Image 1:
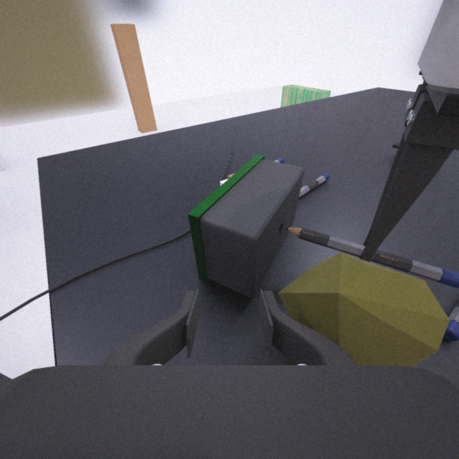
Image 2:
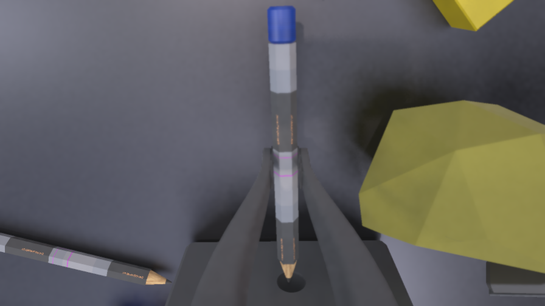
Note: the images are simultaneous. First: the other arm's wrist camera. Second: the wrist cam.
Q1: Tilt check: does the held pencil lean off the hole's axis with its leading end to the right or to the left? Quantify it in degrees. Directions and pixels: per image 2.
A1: 1° right
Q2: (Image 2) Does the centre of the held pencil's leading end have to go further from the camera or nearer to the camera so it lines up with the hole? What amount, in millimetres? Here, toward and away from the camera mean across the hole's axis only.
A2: 3.1 mm further
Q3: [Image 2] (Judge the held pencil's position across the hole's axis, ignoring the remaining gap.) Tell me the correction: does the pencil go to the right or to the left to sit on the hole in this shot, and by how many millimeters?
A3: To the right, 1.2 millimeters
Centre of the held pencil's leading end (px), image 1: (284, 228)
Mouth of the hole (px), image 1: (280, 230)
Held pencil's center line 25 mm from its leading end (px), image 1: (314, 237)
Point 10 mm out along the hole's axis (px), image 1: (291, 234)
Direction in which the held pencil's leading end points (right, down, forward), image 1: [-0.88, -0.30, 0.36]
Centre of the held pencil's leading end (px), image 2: (288, 281)
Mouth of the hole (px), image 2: (291, 281)
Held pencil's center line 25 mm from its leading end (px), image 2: (287, 236)
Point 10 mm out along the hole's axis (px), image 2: (291, 264)
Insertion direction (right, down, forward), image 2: [0.01, 0.92, 0.40]
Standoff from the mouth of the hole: 2.9 mm
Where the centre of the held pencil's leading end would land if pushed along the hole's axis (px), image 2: (288, 286)
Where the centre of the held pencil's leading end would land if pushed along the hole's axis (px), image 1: (281, 227)
